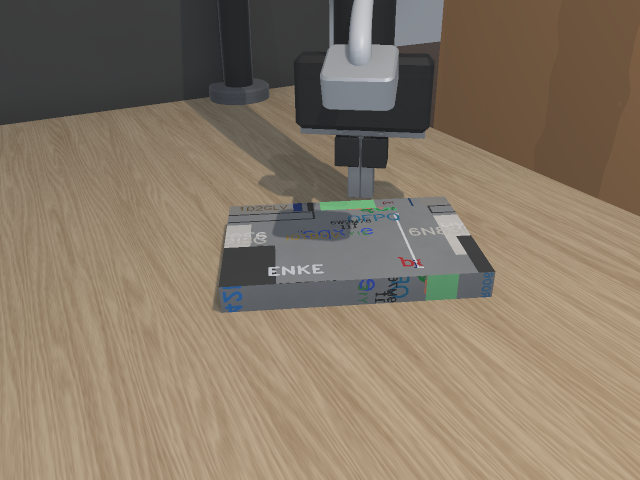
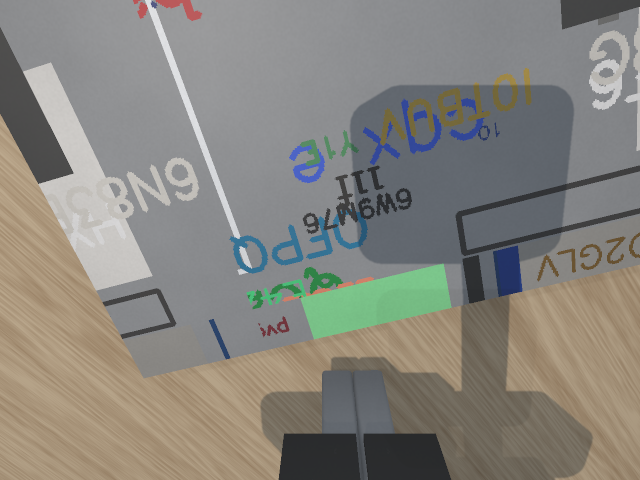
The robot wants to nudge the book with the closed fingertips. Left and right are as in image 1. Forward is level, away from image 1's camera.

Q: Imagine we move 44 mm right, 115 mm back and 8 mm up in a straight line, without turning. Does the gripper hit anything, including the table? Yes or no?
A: Yes
